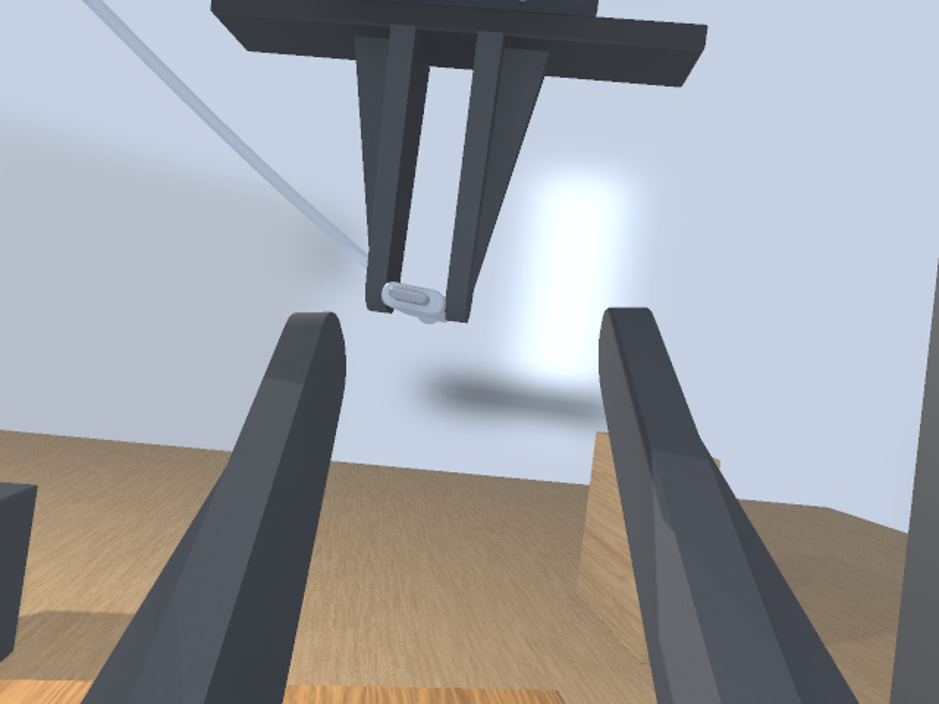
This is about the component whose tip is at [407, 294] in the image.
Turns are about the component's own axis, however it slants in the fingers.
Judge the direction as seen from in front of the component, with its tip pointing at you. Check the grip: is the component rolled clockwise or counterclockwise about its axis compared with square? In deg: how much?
clockwise, 4°
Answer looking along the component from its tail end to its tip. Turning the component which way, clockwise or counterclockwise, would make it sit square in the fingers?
clockwise
